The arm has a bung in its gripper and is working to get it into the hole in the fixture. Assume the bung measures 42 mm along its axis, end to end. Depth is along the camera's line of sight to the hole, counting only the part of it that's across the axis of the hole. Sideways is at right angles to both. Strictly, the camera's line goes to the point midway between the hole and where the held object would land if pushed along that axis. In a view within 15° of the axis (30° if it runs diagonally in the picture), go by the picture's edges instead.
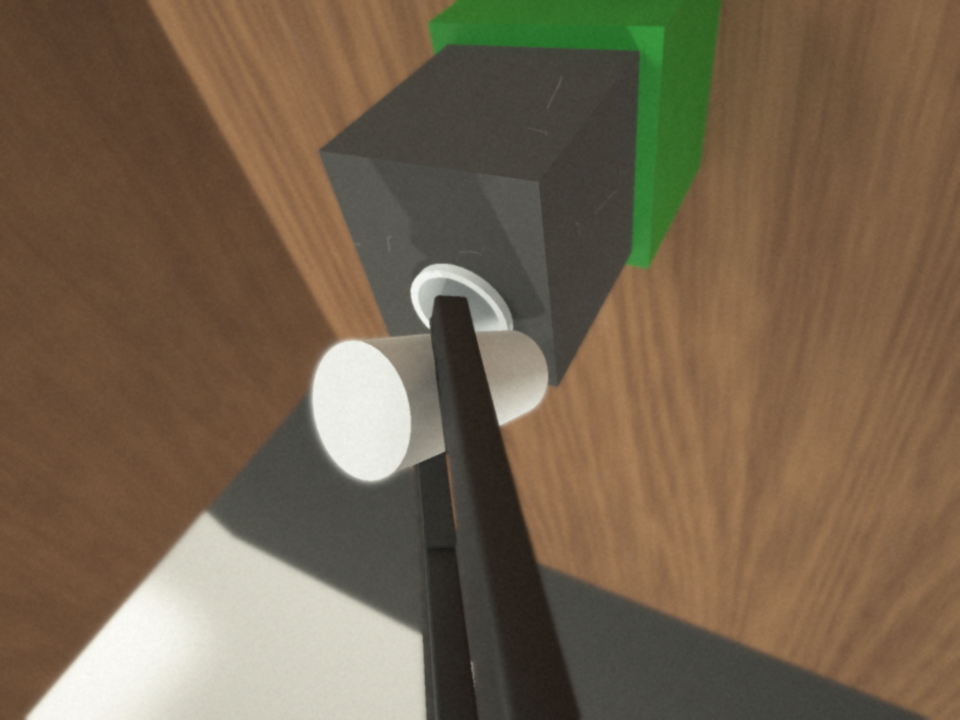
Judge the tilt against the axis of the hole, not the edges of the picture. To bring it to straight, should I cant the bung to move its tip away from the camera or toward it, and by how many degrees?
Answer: Tip toward the camera, 28°
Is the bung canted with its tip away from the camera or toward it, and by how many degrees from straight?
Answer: Tip away from the camera, 28°
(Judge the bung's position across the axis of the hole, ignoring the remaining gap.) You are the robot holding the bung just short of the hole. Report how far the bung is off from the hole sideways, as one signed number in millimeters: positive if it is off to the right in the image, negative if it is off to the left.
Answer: +16.4 mm
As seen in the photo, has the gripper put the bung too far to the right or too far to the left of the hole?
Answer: It has put it too far to the right.
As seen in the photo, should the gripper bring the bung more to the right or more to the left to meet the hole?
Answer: It should bring it more to the left.
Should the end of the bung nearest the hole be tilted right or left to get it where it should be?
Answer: left
